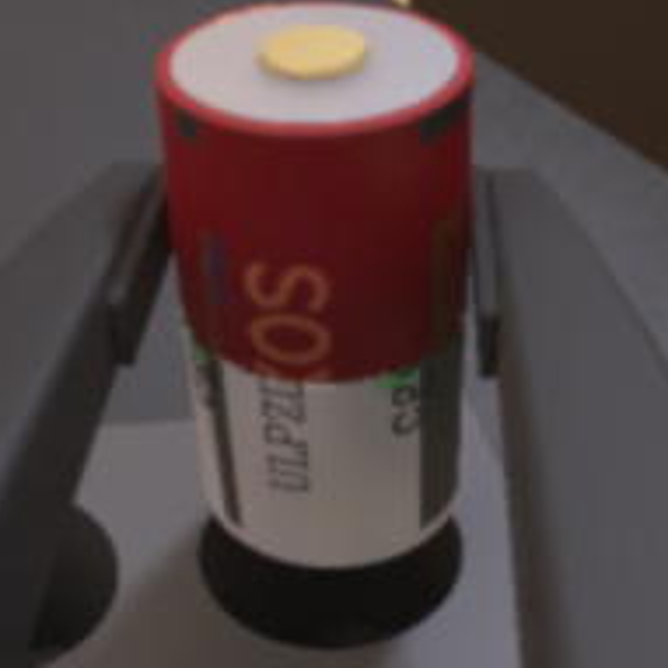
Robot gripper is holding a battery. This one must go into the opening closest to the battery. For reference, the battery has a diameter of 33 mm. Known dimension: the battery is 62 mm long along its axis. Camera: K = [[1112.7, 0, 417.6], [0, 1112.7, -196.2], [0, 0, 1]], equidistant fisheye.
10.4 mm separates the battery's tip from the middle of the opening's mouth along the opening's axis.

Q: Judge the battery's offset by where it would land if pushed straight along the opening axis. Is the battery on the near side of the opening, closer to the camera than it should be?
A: No
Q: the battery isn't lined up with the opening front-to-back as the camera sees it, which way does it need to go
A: forward, toward the camera
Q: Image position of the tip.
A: (333, 475)
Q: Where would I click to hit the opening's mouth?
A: (330, 548)
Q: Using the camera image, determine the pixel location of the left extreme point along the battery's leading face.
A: (206, 478)
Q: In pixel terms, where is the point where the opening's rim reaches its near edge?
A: (337, 650)
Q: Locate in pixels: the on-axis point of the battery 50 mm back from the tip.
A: (317, 149)
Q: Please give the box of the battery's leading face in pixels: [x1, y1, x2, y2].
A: [206, 394, 461, 568]
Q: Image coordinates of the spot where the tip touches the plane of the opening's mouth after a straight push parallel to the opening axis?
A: (337, 525)
